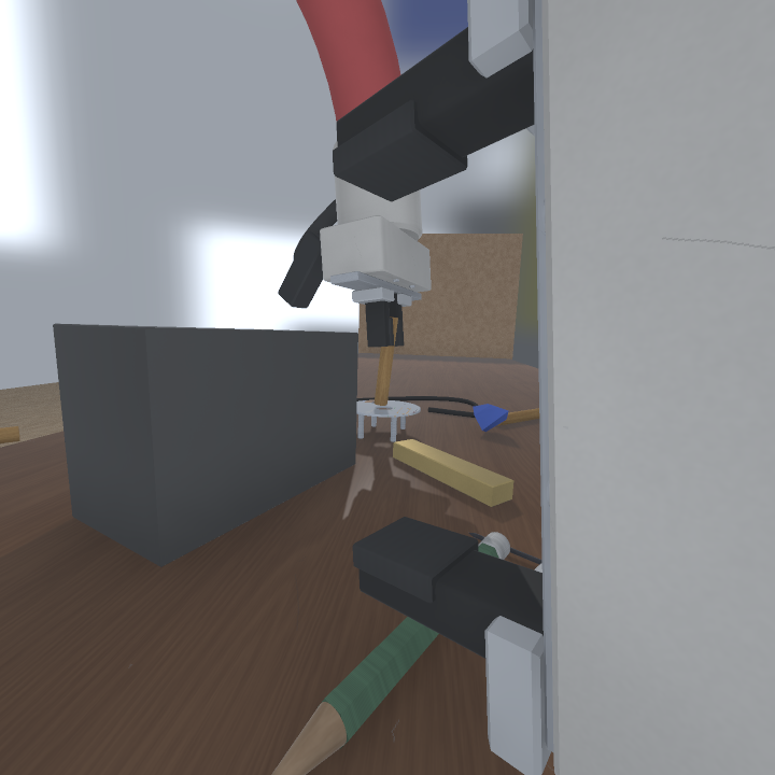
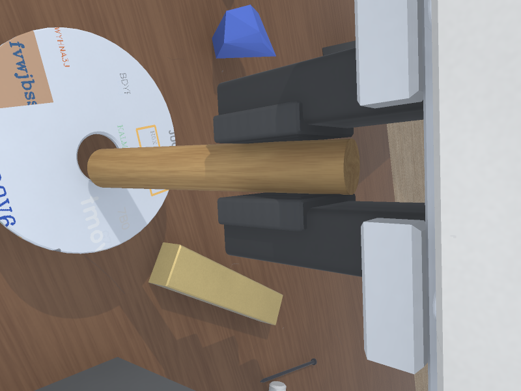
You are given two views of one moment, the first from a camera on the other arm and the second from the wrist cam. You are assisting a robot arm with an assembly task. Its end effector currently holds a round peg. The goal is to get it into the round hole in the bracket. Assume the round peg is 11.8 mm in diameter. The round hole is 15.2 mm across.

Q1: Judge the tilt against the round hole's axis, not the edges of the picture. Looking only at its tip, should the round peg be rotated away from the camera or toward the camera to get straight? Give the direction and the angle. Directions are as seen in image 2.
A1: Away from the camera, 6°
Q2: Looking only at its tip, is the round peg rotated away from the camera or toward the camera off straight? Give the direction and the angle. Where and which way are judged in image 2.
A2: Toward the camera, 6°
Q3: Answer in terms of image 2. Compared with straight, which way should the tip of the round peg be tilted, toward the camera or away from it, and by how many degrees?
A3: Away from the camera, 6°
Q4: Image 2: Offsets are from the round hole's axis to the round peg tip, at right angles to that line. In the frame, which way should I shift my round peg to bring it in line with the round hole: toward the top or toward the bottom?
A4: top
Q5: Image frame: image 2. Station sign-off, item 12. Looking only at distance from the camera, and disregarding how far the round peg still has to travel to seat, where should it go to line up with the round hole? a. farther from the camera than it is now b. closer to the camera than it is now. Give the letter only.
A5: a
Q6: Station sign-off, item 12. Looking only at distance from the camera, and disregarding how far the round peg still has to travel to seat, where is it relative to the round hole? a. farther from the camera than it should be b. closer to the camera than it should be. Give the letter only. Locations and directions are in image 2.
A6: b
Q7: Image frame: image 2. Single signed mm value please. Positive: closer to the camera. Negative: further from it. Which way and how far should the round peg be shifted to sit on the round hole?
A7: -2
